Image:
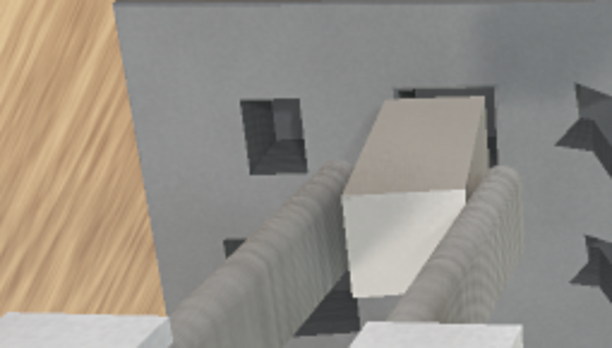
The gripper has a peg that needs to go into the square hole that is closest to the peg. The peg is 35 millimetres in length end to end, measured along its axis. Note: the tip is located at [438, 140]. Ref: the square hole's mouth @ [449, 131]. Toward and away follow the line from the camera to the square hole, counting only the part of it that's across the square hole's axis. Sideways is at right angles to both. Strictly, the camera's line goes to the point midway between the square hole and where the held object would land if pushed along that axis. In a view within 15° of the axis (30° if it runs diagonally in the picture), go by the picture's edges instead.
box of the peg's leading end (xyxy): [385, 96, 489, 184]
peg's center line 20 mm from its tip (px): [423, 194]
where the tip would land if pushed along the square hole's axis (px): [447, 117]
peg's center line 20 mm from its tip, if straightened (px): [418, 194]

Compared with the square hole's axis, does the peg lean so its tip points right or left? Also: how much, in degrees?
1° left

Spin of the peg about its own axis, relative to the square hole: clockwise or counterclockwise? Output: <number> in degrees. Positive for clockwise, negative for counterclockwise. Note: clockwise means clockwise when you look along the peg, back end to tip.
0

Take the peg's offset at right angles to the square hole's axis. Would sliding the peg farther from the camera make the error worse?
No

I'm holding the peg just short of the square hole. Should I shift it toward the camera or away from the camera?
I should shift it away from the camera.
